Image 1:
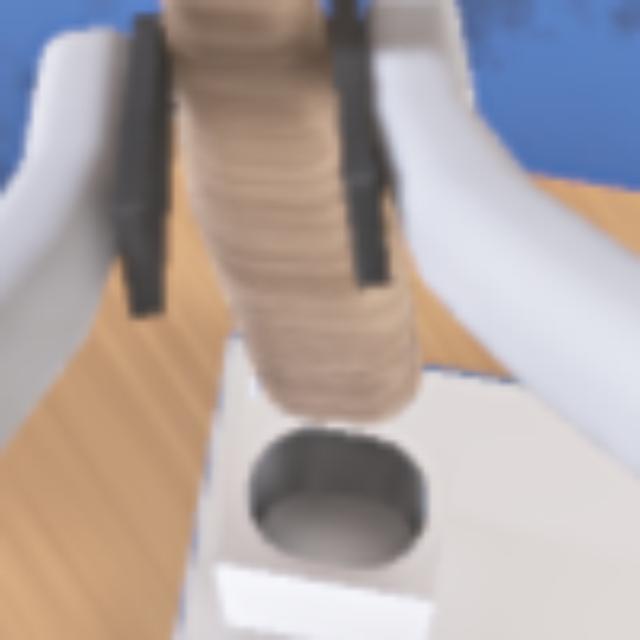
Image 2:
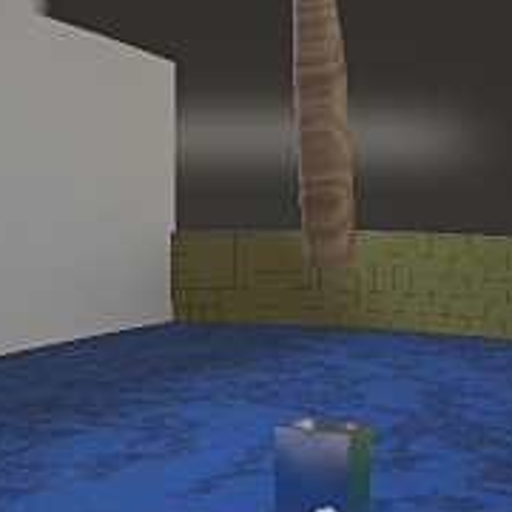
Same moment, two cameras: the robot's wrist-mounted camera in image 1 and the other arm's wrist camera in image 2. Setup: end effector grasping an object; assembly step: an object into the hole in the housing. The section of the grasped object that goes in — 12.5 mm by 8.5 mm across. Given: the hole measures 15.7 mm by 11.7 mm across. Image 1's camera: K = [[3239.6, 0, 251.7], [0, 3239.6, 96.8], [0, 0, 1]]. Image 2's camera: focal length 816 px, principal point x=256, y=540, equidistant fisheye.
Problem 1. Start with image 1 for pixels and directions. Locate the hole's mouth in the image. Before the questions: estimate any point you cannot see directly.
x=338, y=497

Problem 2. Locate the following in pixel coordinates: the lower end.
x=342, y=378

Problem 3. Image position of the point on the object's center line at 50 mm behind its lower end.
x=290, y=187

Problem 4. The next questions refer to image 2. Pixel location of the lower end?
x=330, y=269

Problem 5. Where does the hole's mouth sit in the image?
x=324, y=424

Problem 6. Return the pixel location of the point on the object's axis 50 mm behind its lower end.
x=318, y=64

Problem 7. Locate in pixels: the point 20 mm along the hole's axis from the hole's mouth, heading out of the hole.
x=325, y=341

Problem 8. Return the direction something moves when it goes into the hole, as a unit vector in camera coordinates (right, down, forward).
[0.00, 0.94, 0.35]

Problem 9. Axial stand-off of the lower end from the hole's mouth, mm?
36.9 mm

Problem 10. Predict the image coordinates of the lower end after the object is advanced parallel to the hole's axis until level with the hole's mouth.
x=328, y=422

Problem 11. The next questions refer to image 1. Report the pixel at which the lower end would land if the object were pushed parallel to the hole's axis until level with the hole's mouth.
x=339, y=459

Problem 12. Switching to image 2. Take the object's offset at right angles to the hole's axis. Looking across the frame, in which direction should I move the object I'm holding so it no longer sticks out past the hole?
To the left.

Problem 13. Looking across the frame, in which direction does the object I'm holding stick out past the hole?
To the right.

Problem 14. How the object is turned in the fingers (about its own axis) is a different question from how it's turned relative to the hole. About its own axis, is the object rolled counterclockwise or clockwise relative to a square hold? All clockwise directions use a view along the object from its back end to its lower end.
Clockwise

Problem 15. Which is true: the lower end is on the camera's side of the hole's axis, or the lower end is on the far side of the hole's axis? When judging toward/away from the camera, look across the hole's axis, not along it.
Far side

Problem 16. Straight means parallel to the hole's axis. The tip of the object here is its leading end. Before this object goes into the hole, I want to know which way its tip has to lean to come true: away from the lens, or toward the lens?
Away from the lens

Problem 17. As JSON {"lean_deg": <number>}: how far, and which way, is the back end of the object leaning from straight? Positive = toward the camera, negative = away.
{"lean_deg": -3}

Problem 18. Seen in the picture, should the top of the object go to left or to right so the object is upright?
right

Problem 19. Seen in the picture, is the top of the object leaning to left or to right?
left
